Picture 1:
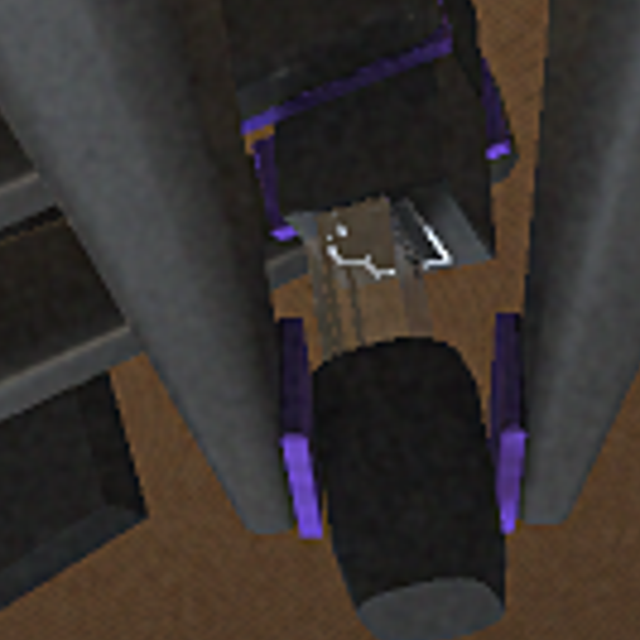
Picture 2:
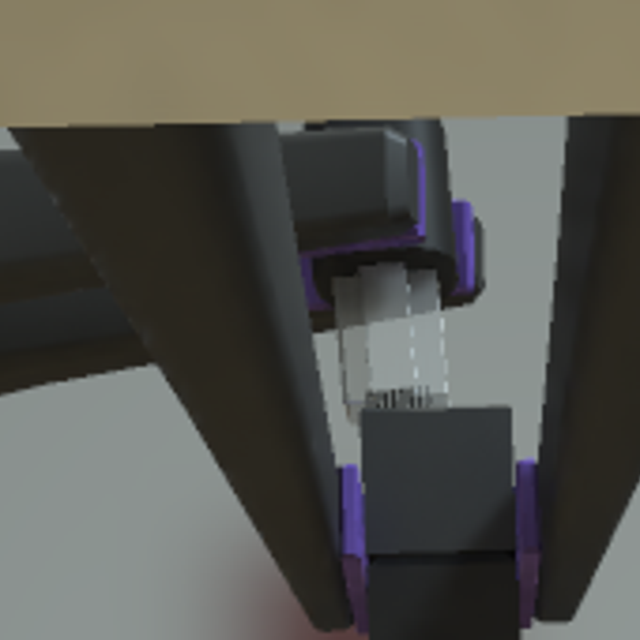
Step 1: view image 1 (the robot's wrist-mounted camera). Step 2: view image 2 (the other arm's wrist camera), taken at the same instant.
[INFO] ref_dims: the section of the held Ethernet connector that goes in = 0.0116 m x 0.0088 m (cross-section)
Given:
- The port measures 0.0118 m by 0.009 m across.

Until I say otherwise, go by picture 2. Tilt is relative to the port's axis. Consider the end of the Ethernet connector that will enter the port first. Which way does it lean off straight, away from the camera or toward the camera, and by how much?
Toward the camera, 5.8°

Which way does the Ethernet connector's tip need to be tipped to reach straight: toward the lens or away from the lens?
Away from the lens, by 5.8°.

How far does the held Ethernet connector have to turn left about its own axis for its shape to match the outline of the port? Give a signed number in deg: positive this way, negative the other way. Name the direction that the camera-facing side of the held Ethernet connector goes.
-2.8

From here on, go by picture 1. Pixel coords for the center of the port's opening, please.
(391, 238)

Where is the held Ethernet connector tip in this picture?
(369, 236)

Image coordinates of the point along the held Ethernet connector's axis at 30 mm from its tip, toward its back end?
(418, 534)

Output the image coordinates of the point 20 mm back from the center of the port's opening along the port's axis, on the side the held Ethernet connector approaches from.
(406, 439)

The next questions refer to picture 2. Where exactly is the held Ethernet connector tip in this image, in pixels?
(397, 410)

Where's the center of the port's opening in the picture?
(435, 425)

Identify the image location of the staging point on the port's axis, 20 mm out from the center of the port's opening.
(428, 250)

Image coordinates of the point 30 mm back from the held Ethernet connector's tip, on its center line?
(376, 160)

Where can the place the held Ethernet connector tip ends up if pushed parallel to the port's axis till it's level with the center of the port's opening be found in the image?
(398, 424)

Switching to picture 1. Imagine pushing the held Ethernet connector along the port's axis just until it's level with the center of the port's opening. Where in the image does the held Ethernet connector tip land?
(368, 220)

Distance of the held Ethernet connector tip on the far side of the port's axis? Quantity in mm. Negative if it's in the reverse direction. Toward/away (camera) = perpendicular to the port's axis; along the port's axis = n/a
-3.8

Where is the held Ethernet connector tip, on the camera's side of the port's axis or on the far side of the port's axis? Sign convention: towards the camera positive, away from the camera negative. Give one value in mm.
3.8
